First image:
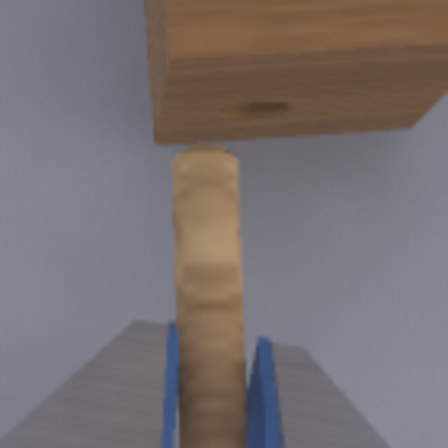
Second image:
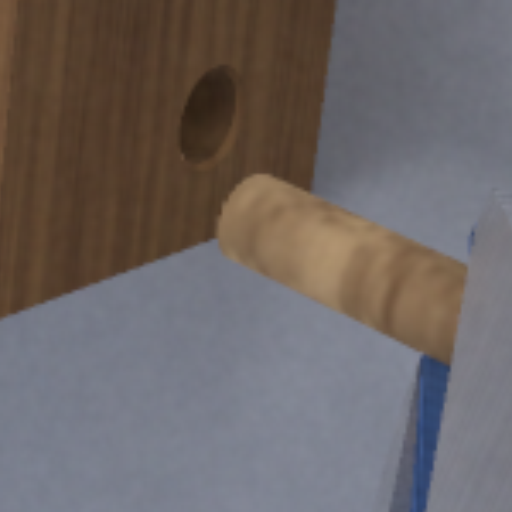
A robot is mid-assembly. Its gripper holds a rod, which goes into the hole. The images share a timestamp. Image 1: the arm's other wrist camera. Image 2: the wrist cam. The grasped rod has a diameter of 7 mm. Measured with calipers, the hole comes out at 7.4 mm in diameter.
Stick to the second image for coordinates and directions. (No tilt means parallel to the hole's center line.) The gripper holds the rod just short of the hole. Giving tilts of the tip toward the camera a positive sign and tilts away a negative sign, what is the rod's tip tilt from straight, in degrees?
-5°
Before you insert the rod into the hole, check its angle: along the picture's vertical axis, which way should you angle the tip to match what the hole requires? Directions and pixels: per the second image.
Down
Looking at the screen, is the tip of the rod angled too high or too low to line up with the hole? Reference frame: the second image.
Too high
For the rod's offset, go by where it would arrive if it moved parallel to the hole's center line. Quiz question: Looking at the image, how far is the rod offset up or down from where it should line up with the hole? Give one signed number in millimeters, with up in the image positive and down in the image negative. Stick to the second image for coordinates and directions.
-6 mm
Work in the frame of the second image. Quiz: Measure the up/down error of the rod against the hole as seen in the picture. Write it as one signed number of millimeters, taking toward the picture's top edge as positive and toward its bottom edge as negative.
-6 mm
